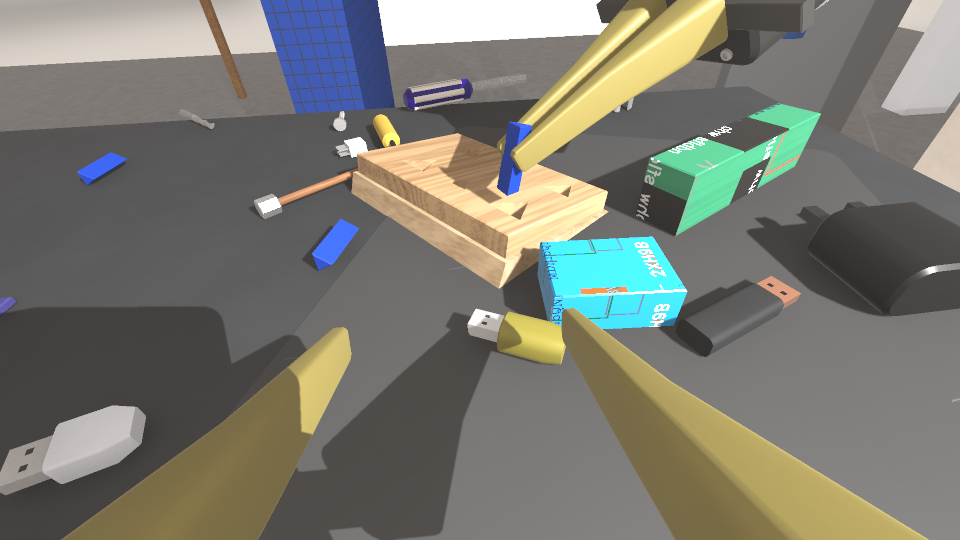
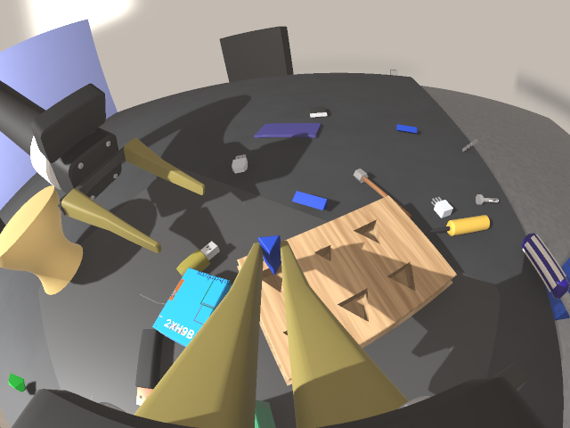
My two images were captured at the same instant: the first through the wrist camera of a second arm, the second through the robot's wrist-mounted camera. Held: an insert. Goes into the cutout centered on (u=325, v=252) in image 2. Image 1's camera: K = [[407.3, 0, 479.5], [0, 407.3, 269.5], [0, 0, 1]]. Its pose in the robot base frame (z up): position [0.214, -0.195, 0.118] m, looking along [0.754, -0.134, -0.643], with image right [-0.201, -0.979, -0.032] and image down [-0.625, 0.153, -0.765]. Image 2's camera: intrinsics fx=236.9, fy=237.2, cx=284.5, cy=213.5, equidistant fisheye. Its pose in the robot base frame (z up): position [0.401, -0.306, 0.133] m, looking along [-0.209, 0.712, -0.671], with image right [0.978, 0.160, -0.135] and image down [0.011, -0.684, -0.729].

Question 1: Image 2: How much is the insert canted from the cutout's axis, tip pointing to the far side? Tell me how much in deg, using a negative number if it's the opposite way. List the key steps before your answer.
If it were straight, the insert would be seen about 28° from end-on
It's seen about 22° from end-on
Its rear end leans 28 - 22 = 6° to the near side, so its tip points to the far side
Answer: +6

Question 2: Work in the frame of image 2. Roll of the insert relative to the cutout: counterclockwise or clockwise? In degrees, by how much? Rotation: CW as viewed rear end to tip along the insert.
Clockwise, 19°

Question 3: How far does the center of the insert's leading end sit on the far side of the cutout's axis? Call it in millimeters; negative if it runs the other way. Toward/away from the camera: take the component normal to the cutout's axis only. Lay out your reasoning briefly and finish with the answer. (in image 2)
Image 2: tip at (274, 266), cutout at (325, 252)
Image 1: tip at (507, 192), cutout at (462, 183)
Let g be the gap along the axis, d the offset away from image 2's camera, and s the offset to the right in image 2
s ≈ -29.5 mm
In image 2 it looks -10.7 mm out along the axis: 0.51 g + 0.84 d + 0.18 s = -10.7
In image 1 it looks -2.5 mm out along the axis: 0.92 g - 0.13 d + 0.36 s = -2.5
Solving: g = 7.3 mm, d = -10.8 mm
Answer: -10.8
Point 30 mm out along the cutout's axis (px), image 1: (465, 122)
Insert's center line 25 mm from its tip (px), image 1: (518, 134)
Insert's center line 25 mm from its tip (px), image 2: (269, 245)
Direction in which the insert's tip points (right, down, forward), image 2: [0.03, 0.56, 0.83]
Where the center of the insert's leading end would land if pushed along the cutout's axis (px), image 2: (275, 271)
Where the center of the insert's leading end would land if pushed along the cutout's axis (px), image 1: (505, 207)
